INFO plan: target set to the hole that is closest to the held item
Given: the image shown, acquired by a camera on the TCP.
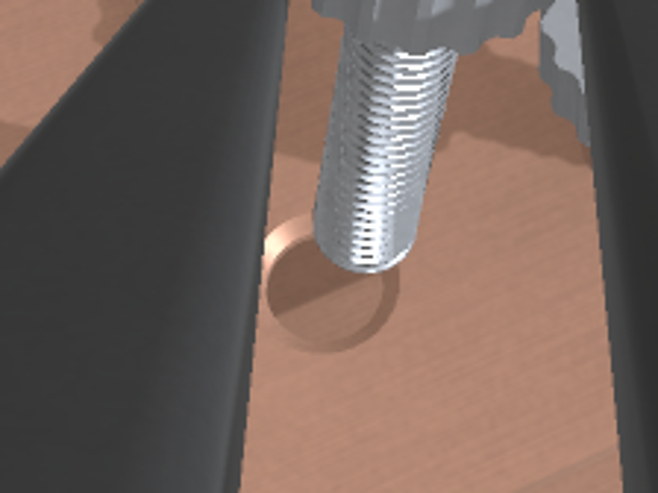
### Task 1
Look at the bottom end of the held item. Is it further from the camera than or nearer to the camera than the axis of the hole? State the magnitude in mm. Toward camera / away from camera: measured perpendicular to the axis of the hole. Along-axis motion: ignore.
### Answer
Further, 0.7 mm
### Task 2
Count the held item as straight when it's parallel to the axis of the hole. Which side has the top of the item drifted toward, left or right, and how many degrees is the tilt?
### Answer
Right, 7°
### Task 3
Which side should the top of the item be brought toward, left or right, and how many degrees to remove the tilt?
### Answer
Left, 7°
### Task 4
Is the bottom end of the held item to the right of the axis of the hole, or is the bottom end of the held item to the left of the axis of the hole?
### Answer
Right
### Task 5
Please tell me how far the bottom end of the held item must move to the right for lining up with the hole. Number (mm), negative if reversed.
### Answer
-3.2
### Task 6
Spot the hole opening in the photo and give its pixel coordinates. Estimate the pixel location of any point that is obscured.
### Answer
[324, 281]
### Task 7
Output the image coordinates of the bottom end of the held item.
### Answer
[363, 226]
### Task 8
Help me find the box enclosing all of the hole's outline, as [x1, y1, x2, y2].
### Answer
[265, 226, 382, 336]
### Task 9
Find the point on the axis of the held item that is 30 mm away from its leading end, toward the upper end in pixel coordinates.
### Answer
[407, 9]
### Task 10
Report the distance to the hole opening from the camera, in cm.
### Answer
19.6 cm
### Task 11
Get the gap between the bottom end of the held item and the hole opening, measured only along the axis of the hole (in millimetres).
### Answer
6.8 mm
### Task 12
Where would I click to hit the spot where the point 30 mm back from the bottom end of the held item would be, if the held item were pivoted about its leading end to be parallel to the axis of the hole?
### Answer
[354, 6]
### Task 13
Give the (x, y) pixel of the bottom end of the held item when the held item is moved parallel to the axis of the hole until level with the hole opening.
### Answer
[365, 269]
